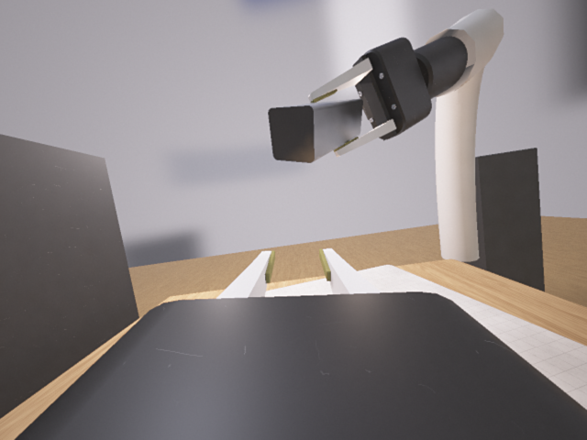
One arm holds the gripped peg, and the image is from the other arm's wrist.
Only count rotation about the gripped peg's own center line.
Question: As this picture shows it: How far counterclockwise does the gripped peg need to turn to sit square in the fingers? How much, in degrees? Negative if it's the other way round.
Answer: 29
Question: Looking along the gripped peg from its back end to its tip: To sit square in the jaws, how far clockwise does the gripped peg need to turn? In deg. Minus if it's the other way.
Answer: 29
